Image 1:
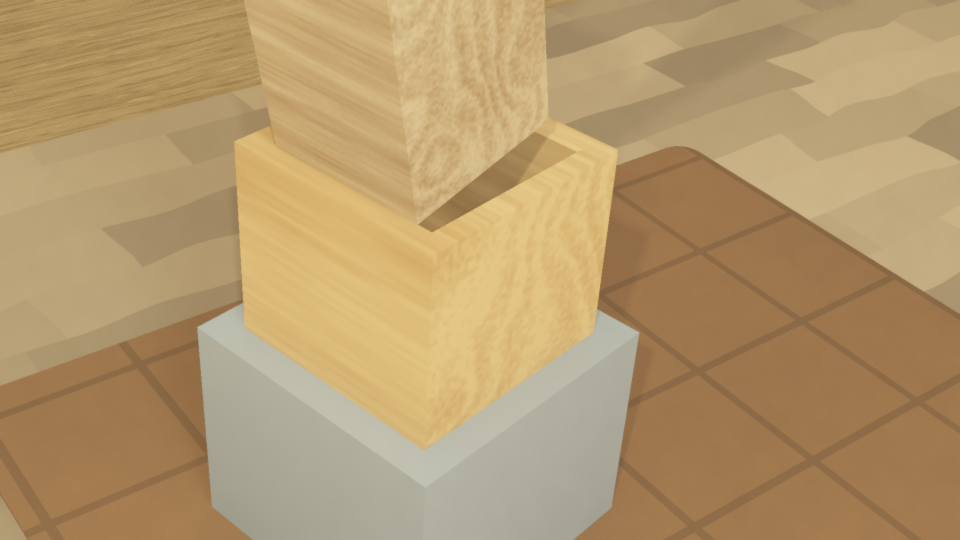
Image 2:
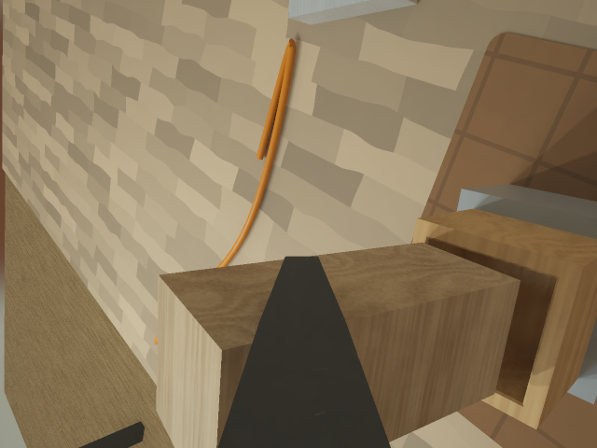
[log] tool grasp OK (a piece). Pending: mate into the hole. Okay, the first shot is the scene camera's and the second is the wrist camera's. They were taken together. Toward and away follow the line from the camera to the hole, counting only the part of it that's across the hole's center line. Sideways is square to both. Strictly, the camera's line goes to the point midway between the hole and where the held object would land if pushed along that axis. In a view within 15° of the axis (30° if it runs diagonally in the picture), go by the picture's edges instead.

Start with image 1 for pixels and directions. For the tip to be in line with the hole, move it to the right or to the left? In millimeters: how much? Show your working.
Tip at [412, 133], hole at [428, 145]
Gap along the axis ≈ 4.4 mm
Pushed straight in, it lands at [411, 151]
Its miss has a component of 16.2 px to the left
Scale that way ≈ 4.78 px/mm
Offset = 16.2 / 4.78 = 3.4 mm
Answer: 3.4 mm right
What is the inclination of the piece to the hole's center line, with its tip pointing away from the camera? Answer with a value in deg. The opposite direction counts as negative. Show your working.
If it were straight, the piece would be seen about 60° from end-on
It's seen about 52° from end-on
Its rear end leans 60 - 52 = 8° nearer to the camera, so its tip points further from the camera
Answer: 8
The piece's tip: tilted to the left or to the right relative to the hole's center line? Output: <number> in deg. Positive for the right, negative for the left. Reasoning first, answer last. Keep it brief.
Tip at [412, 133]
20 mm back along its center line: [402, 53]
If it were straight, that would be at [415, 44]
The difference has a component of 12.6 px to the left
At about 5.08 px/mm, that's 12.6 / 5.08 = 2.5 mm
Its rear end leans asin(2.5 / 20) = 7° that way, so its tip points to the right
Answer: 7
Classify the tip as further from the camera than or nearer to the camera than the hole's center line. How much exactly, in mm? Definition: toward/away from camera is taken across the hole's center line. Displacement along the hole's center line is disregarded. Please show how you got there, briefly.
Image 1: tip at [412, 133], hole at [428, 145]
Image 2: tip at [455, 313], hole at [472, 316]
Let g be the gap along the axis, d the offset away from image 1's camera, and s the offset to the right in image 1
s ≈ -3.4 mm
In image 1 it looks 2.4 mm out along the axis: 0.87 g + 0.5 d = 2.4
In image 2 it looks 4.1 mm out along the axis: 0.49 g - 0.86 d + 0.09 s = 4.1
Solving: g = 4.3 mm, d = -2.7 mm
Answer: 2.7 mm nearer
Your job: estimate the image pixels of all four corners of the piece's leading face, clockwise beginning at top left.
[276, 146], [408, 53], [548, 120], [417, 225]
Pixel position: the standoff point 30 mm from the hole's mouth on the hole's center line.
[433, 13]
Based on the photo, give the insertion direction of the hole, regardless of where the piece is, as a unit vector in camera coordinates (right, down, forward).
[-0.05, 0.82, 0.57]
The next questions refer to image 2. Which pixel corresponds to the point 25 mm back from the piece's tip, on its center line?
[405, 326]
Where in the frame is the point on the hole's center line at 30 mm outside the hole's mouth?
[429, 340]
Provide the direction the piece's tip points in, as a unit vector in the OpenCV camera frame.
[0.83, -0.06, 0.56]
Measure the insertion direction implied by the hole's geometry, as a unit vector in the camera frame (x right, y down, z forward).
[0.70, -0.10, 0.71]
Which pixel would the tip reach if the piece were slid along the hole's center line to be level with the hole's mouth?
[461, 310]
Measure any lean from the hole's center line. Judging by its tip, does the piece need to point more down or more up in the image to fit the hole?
up
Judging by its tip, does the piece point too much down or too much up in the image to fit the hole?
down
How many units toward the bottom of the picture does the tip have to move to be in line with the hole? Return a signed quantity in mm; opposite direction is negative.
3.6
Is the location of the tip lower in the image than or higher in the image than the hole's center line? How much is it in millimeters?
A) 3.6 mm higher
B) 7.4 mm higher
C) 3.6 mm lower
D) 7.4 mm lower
A
